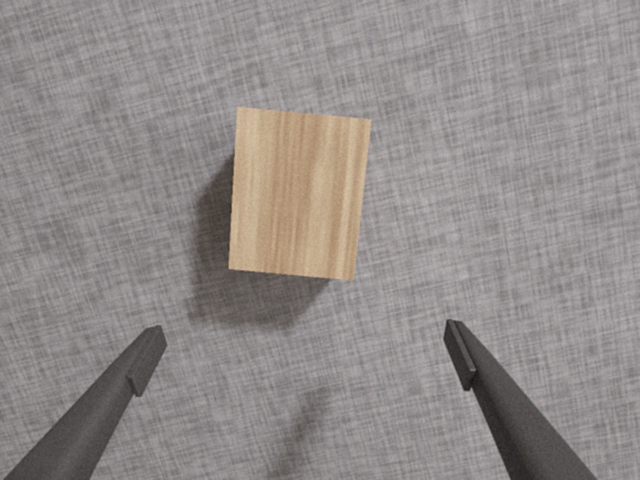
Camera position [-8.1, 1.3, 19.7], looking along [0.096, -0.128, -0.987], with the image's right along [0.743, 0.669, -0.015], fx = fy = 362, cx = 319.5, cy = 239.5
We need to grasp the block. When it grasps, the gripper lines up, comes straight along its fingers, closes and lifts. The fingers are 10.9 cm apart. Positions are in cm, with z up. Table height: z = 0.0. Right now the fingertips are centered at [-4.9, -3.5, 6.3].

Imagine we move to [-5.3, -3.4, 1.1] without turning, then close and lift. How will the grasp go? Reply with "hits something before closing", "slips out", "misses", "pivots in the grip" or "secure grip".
misses

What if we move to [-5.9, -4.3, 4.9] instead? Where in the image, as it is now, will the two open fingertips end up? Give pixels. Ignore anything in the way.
[151, 318] and [405, 313]

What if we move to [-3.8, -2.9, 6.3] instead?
[195, 340] and [475, 335]
